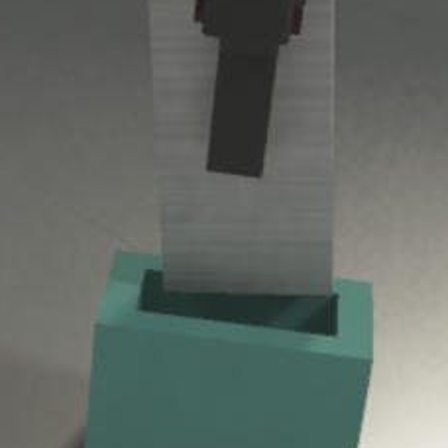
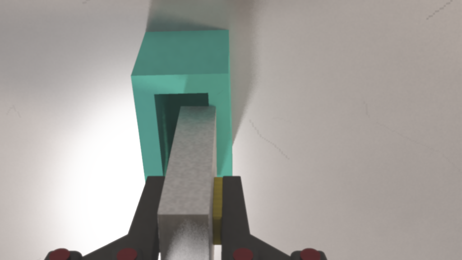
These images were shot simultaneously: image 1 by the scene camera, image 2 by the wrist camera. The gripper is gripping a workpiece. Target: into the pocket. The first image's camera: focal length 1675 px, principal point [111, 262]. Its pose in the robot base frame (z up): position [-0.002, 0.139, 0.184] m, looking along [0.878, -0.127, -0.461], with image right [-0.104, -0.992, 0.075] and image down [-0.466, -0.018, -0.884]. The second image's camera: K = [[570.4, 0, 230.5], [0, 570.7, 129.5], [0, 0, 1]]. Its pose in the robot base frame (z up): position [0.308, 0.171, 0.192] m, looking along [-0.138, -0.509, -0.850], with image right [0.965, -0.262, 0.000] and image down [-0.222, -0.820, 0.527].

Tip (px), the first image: [249, 280]
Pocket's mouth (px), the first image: [238, 301]
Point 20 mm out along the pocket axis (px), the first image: [250, 205]
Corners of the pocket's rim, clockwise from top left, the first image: [145, 268], [338, 293], [337, 337], [134, 310]
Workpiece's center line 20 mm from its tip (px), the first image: [247, 183]
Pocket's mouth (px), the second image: [185, 143]
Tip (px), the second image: [199, 150]
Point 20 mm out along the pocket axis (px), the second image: [180, 179]
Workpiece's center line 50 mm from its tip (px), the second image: [189, 239]
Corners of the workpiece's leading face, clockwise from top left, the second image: [180, 106], [215, 106], [216, 192], [184, 192]
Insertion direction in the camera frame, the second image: [0.00, -0.53, 0.85]
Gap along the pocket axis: 2 mm
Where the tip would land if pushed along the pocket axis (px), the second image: [199, 146]
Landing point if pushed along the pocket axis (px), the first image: [248, 291]
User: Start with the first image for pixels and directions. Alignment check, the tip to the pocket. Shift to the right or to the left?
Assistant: Left
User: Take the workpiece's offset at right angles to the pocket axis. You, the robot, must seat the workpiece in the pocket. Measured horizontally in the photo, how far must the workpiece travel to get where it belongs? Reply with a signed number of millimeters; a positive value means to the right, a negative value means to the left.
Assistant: -2 mm
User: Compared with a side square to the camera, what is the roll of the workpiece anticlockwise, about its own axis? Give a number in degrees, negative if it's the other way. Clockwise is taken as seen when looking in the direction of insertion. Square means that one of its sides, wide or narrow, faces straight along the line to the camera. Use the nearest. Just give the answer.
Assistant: -5.6
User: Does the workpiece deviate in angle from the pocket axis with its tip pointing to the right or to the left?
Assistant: Right
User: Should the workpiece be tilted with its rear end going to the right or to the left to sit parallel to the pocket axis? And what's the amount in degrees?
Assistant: Right, 7.9°
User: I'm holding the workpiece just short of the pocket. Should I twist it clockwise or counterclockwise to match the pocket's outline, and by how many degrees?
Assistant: Counterclockwise, 1.5 degrees.
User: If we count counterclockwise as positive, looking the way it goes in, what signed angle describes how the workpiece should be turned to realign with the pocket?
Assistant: 1.5°
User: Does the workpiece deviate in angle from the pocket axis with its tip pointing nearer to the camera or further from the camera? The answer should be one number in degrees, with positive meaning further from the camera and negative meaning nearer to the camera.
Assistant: -0.2
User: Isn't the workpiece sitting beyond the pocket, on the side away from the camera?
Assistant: Yes
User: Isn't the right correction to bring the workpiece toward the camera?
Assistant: Yes
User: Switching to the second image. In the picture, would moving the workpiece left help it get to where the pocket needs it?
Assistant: Yes
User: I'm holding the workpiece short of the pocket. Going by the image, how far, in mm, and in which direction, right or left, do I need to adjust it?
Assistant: 5 mm, left
